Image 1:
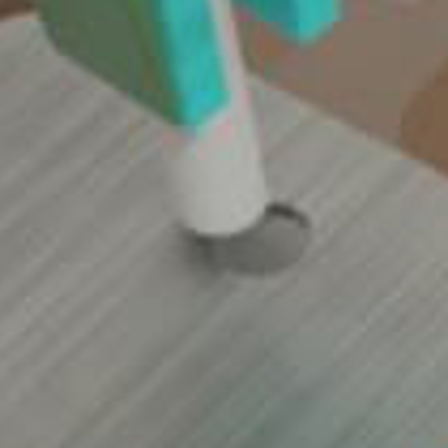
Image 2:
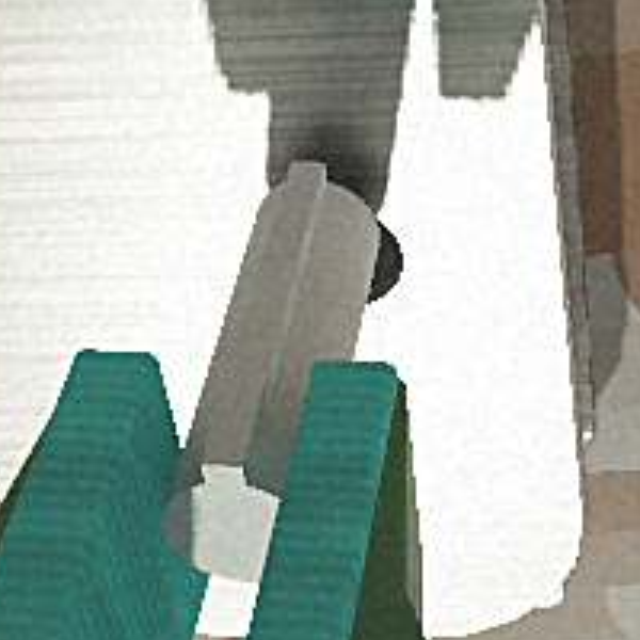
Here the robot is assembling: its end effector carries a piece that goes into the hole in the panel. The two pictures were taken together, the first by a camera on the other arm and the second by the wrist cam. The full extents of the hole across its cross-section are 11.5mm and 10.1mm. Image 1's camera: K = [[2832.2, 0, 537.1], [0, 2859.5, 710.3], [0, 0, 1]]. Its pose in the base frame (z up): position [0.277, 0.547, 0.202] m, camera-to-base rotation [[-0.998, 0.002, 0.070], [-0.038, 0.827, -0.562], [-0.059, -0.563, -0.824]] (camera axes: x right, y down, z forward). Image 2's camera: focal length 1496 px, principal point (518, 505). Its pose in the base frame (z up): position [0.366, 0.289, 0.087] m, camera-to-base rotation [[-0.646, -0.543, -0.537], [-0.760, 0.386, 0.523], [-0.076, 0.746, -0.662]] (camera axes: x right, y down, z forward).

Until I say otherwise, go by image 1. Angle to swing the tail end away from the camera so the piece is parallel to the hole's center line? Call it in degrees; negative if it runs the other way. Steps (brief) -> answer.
Tip at (221, 200)
10 mm back along its center line: (205, 126)
If it were straight, that would be at (205, 126)
The difference has a component of 0.0 px further from the camera
At about 7.36 px/mm, that's 0.0 / 7.36 = 0.0 mm
Its tail end leans asin(0.0 / 10) = 0° that way
Answer: 0
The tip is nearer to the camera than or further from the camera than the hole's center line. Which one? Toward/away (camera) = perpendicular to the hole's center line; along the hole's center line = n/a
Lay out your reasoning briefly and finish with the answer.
Image 1: tip at (221, 200), hole at (262, 239)
Image 2: tip at (317, 231), hole at (338, 256)
Let g be the gap along the axis, d the offset away from image 1's camera, and s the offset to the right in image 1
s ≈ -3.3 mm
In image 1 it looks 4.4 mm out along the axis: 0.7 g + 0.71 d + 0.01 s = 4.4
In image 2 it looks -1.4 mm out along the axis: 0.65 g - 0.72 d + 0.26 s = -1.4
Solving: g = 2.9 mm, d = 3.4 mm
Answer: Further
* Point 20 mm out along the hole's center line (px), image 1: (232, 88)
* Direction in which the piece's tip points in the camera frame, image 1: [0.06, 0.56, 0.82]
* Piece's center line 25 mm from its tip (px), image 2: (251, 482)
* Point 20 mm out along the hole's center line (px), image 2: (293, 443)
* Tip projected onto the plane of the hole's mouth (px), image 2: (324, 207)
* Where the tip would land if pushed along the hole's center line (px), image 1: (225, 221)
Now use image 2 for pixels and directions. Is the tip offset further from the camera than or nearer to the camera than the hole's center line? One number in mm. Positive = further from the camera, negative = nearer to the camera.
-4.3
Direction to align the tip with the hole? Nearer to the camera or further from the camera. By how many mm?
Further, 4.3 mm
